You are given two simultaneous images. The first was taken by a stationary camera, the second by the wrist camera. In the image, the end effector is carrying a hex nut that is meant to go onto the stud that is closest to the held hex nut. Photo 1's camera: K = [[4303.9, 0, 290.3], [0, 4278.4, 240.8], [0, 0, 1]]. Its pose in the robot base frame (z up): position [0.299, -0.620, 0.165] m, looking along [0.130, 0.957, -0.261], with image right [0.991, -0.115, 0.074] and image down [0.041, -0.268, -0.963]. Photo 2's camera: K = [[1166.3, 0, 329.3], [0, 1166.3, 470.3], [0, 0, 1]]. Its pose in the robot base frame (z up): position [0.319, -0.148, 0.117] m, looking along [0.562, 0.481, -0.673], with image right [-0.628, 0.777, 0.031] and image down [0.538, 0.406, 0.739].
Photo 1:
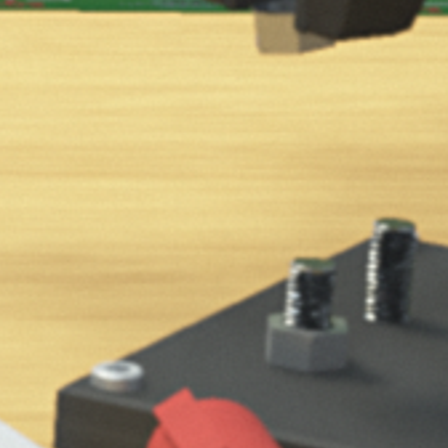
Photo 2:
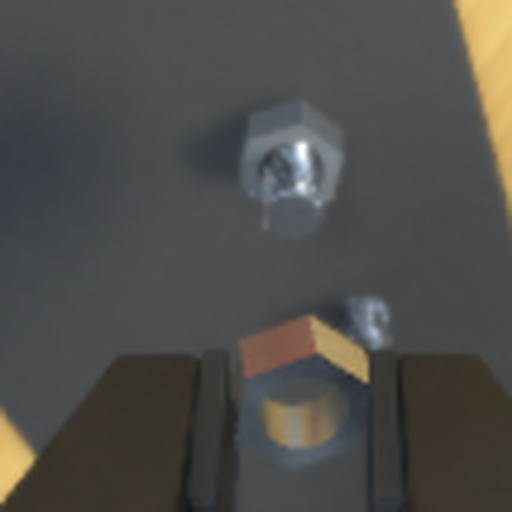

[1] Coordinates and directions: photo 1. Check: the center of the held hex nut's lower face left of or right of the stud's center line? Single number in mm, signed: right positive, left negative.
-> -4.2
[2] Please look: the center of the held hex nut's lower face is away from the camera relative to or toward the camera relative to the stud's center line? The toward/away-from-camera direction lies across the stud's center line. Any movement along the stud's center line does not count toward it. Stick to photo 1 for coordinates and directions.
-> toward
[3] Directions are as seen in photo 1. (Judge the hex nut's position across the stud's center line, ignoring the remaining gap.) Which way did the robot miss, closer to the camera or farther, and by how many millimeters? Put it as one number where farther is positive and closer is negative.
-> -4.2 mm
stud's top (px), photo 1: (313, 262)
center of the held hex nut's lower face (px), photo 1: (295, 46)
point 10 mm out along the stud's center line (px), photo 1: (319, 185)
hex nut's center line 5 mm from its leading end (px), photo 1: (292, 6)
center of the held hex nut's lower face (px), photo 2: (295, 372)
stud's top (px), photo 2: (292, 217)
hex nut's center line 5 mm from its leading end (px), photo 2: (304, 412)
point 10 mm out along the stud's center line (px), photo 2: (293, 282)
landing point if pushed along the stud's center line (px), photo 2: (292, 164)
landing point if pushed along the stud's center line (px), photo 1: (278, 269)
